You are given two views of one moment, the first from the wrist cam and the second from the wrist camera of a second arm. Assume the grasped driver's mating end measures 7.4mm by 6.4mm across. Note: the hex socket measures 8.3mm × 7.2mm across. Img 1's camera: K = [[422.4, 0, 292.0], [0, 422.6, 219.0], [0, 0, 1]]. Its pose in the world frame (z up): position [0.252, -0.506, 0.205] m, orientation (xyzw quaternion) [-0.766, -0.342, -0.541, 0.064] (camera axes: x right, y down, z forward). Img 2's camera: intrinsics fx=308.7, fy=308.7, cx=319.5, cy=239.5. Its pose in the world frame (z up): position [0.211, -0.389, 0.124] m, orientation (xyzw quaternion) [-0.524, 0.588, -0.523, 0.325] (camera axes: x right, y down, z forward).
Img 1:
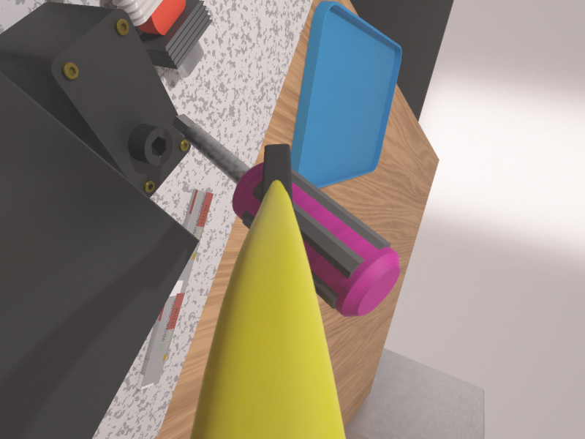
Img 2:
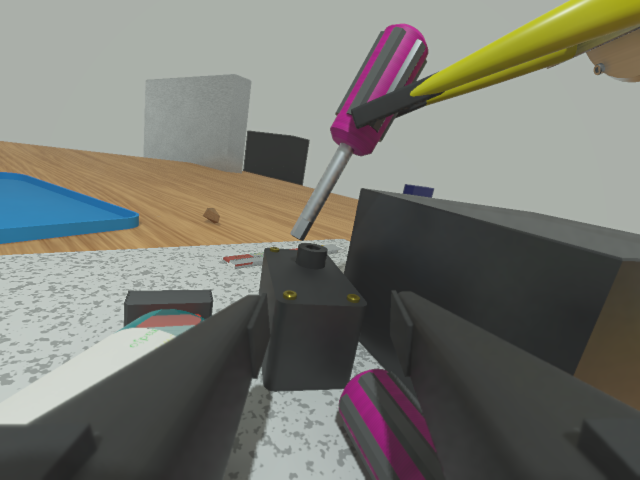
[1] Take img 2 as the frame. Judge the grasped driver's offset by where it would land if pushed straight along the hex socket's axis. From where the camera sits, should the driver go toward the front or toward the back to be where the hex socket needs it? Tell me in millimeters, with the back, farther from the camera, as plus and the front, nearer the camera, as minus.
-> +7.8 mm

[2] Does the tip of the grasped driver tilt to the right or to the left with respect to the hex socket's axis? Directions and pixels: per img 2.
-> Left

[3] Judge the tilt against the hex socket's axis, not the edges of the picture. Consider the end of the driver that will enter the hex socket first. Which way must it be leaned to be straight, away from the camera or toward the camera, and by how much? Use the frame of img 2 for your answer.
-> Away from the camera, 8°

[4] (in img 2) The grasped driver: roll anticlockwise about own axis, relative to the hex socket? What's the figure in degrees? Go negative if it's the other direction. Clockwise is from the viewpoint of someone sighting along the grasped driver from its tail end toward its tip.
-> -20
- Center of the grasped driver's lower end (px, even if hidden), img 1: (179, 121)
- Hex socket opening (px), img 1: (159, 146)
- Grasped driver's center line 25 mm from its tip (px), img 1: (215, 152)
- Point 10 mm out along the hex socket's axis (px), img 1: (178, 152)
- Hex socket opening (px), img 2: (313, 247)
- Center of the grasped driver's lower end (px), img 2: (296, 237)
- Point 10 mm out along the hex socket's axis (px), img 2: (316, 228)
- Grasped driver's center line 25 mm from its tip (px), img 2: (322, 191)
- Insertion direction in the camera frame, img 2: [-0.17, 0.96, 0.24]
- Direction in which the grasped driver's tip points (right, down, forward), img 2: [-0.49, 0.87, 0.08]
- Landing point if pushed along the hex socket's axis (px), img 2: (294, 248)
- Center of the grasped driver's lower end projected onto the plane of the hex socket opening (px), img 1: (169, 119)

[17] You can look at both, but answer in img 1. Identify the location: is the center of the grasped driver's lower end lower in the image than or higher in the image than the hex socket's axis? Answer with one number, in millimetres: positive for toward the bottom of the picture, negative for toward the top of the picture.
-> -11.6

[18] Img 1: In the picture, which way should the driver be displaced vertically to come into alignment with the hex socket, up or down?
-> Down

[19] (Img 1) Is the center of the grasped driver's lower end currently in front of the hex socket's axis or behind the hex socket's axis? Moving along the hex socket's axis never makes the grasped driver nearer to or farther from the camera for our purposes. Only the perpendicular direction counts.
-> Behind
